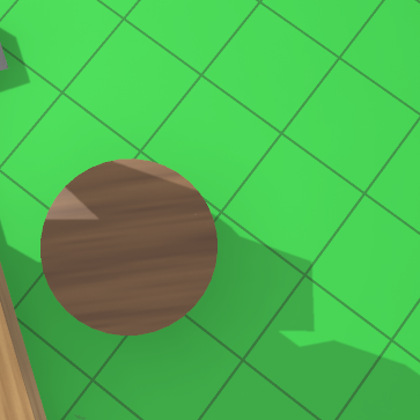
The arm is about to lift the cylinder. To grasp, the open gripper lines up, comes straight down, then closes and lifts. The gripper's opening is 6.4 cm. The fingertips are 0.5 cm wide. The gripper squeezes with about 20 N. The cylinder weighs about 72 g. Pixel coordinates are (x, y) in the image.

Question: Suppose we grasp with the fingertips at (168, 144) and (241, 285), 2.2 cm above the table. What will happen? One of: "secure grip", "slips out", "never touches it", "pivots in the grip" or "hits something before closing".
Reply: slips out
